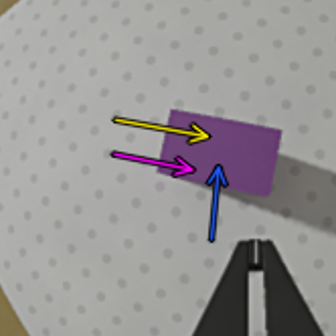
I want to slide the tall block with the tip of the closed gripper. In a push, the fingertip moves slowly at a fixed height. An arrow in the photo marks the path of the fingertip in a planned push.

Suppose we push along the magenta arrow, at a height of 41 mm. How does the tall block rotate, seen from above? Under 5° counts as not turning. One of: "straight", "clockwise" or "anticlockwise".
anticlockwise
